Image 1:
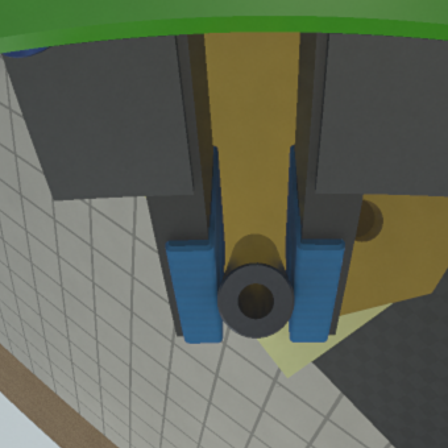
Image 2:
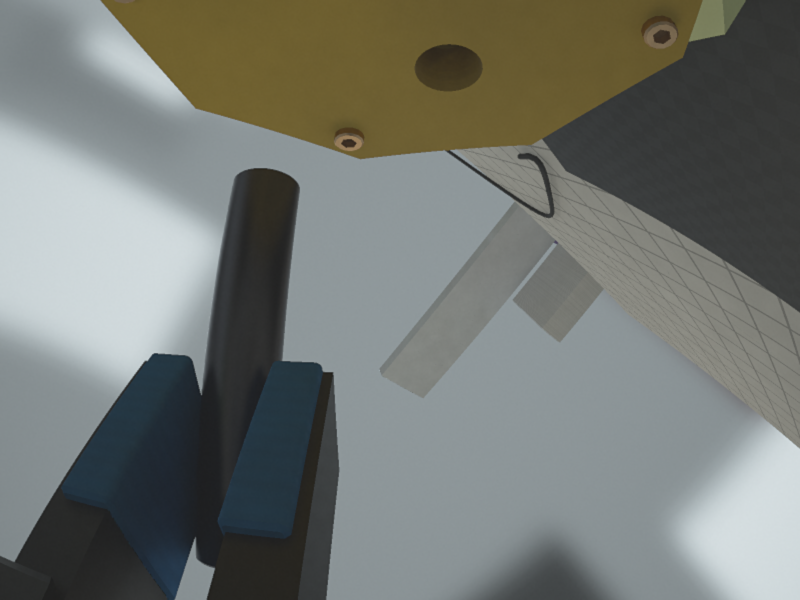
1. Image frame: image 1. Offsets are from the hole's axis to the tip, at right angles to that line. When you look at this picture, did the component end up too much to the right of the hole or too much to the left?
left

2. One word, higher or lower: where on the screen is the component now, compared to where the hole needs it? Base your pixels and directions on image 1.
lower
